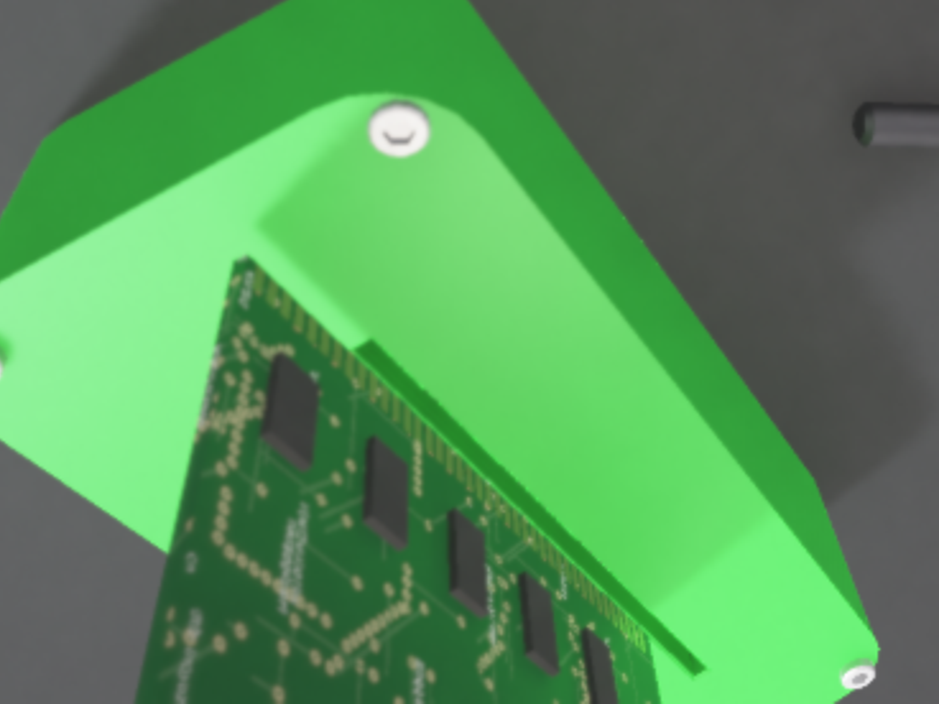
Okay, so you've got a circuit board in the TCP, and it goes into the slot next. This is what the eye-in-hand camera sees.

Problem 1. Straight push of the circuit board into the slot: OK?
Not yet. Move the circuit board 9.0 mm right and 16.3 mm to the far side. Then guide it straight in.
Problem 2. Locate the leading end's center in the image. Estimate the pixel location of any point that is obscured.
x=478, y=481
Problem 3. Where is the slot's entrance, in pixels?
x=560, y=538
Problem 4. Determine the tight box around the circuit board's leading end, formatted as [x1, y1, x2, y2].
[246, 264, 642, 634]
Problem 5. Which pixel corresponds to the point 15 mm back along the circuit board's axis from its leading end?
x=485, y=593
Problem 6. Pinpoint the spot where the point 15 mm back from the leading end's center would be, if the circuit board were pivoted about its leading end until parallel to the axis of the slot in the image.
x=485, y=593
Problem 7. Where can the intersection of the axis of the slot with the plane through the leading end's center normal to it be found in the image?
x=562, y=556
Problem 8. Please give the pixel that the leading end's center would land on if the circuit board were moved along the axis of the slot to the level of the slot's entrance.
x=477, y=463
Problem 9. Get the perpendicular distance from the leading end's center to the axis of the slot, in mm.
18.6 mm
